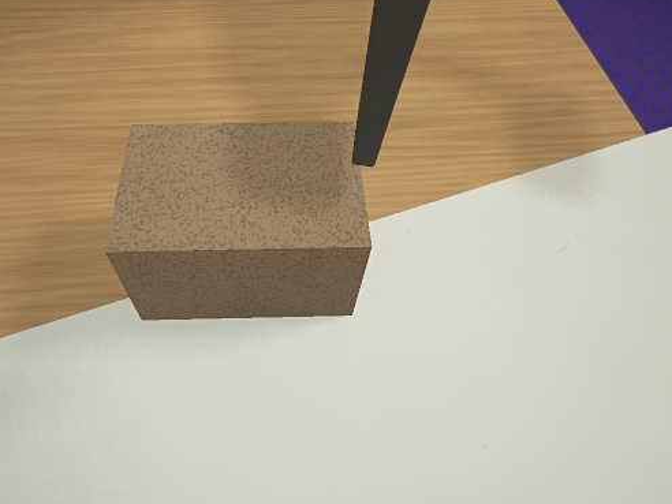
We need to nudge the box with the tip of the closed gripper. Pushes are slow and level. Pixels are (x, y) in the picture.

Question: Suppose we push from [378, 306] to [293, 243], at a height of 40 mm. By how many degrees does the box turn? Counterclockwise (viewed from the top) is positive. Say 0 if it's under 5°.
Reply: 17
